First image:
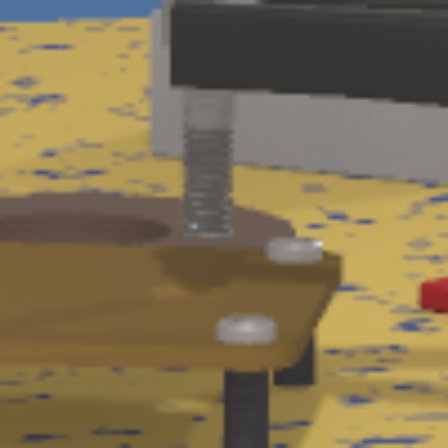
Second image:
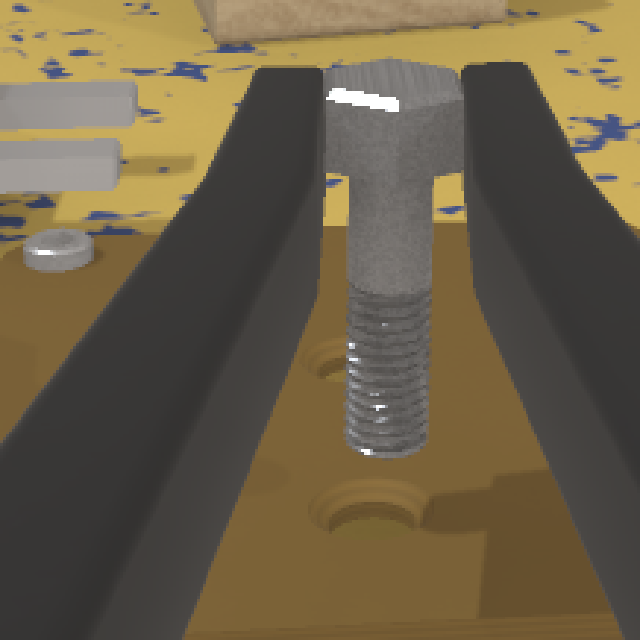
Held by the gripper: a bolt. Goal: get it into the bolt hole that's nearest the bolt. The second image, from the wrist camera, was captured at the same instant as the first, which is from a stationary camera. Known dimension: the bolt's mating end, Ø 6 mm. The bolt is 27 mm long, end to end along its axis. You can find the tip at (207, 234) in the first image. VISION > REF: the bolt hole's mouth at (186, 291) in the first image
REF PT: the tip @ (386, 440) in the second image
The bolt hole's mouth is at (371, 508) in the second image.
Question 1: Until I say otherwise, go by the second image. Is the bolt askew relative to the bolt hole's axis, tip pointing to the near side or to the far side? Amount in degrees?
0 degrees
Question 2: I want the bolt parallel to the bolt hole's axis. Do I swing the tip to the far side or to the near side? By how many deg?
0 degrees
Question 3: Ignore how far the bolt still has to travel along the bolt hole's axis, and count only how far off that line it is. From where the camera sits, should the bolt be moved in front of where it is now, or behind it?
behind
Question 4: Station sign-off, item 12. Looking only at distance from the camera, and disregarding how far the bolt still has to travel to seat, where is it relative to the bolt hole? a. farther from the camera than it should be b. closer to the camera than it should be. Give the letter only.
b
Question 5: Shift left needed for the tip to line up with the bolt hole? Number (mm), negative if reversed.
1
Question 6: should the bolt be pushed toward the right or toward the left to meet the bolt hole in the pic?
toward the left
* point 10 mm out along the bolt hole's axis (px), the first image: (187, 203)
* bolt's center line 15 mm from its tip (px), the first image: (208, 101)
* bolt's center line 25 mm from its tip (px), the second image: (393, 103)
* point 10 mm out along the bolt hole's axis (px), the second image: (369, 380)
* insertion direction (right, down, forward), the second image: [0.01, 0.97, 0.24]
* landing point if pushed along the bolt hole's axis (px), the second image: (387, 522)
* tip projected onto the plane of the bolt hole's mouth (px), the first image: (206, 290)
